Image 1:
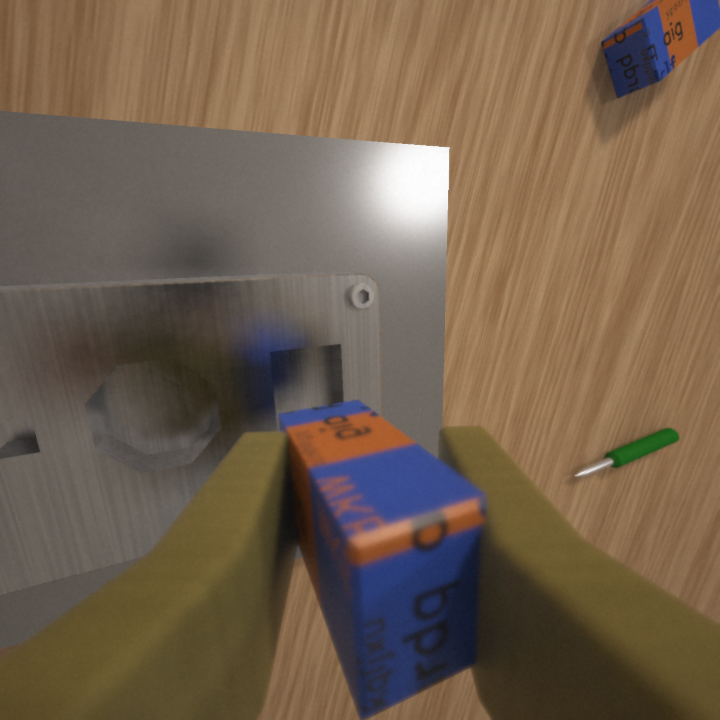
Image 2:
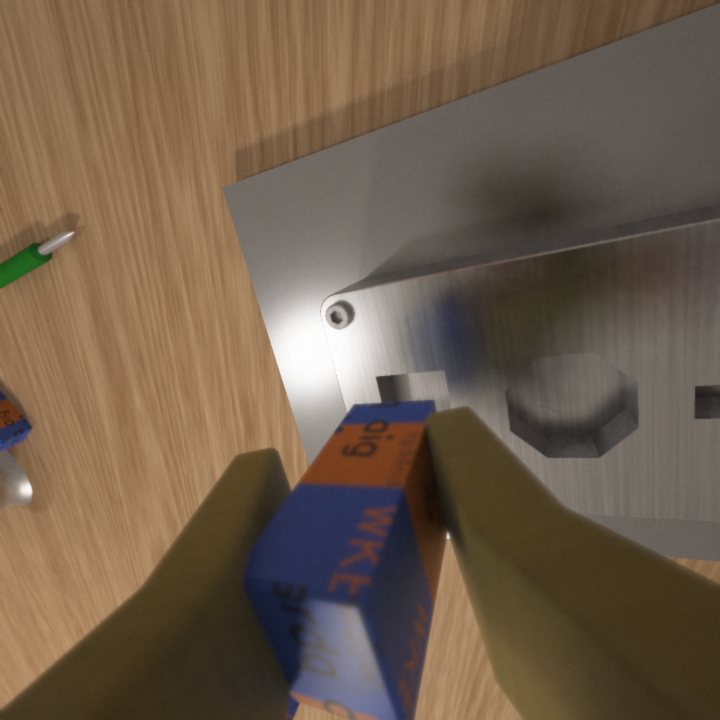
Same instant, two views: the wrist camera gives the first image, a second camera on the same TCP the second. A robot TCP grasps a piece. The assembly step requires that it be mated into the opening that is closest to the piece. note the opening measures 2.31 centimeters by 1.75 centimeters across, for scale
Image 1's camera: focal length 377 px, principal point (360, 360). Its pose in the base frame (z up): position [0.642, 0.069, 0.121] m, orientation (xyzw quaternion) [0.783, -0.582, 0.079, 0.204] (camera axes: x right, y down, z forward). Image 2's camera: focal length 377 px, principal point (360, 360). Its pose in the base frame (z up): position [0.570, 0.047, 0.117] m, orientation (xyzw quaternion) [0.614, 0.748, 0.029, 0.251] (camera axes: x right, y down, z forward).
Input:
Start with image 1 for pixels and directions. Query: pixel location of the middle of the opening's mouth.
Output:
(309, 393)
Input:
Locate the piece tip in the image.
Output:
(322, 457)
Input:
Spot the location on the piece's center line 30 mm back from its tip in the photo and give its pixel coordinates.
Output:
(392, 559)
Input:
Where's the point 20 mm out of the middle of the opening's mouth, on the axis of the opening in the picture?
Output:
(333, 423)
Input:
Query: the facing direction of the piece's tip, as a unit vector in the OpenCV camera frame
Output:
[-0.37, -0.18, 0.91]
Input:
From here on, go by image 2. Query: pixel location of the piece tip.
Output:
(405, 448)
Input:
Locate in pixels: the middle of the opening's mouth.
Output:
(417, 415)
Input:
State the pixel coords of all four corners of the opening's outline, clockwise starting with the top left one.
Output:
(375, 376), (444, 370), (459, 454), (393, 454)
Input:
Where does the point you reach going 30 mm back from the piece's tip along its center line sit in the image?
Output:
(347, 592)
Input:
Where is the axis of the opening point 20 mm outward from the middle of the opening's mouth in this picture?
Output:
(397, 461)
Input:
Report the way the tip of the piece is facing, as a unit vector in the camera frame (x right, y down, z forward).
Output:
[0.34, -0.40, 0.85]
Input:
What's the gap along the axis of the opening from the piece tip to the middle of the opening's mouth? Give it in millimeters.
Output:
23.0 mm
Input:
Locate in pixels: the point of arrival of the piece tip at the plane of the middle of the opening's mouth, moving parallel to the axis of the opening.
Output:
(427, 396)
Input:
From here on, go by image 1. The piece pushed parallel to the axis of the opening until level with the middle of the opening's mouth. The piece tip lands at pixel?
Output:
(297, 414)
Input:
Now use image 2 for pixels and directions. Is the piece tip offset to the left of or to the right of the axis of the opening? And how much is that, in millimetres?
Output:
Right, 0.3 mm
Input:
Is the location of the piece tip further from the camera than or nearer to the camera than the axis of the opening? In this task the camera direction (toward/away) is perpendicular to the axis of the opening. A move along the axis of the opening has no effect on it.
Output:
Nearer
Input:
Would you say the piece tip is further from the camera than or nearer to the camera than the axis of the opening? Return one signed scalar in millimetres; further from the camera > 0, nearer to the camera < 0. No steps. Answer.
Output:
-6.2
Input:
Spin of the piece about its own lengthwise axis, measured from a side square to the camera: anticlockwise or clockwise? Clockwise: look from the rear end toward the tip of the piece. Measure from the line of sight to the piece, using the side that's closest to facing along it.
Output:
Anticlockwise
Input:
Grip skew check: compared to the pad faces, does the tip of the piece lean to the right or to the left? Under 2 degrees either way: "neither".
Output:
Right
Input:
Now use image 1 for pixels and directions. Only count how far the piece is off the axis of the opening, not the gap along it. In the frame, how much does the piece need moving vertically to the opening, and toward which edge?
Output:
5.3 mm, toward the top edge
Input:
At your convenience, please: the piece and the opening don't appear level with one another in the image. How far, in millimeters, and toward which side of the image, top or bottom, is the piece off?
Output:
Toward the bottom, 5.3 mm
